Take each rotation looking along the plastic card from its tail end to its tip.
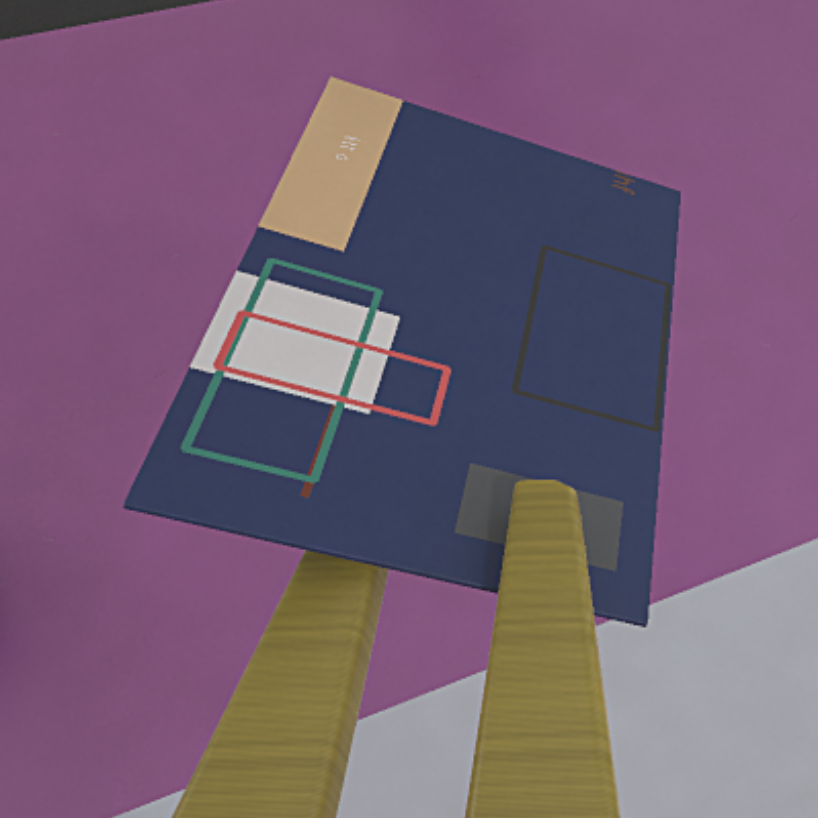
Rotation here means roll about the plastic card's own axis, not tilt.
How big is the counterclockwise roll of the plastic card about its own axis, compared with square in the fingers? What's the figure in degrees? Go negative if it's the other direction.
-23
